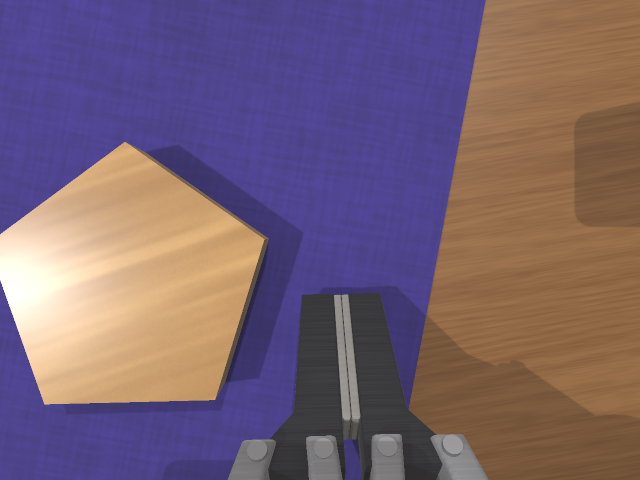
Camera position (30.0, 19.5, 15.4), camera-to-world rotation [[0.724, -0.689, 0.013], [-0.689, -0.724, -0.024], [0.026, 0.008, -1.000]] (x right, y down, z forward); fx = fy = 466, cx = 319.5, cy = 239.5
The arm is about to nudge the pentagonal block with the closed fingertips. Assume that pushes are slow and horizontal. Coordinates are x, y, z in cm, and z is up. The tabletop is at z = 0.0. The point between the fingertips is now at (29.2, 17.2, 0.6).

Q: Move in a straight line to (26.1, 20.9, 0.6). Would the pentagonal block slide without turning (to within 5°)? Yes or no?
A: Yes

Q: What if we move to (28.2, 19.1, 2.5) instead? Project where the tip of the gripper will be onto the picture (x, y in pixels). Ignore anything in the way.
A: (271, 290)

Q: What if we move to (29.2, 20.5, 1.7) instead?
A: (263, 228)
